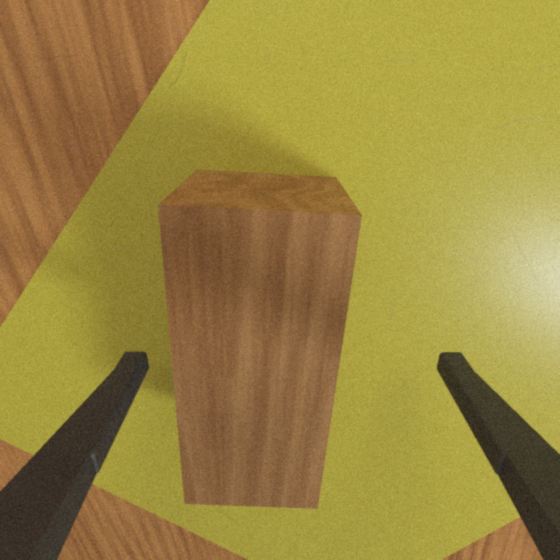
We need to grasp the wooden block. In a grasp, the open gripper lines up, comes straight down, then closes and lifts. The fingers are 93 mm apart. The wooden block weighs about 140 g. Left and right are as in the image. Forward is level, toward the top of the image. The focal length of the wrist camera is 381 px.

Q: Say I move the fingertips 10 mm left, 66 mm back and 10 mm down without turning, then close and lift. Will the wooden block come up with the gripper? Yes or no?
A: No

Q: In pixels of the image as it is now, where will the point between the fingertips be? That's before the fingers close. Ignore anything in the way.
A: (265, 472)

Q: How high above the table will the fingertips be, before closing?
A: 25 mm
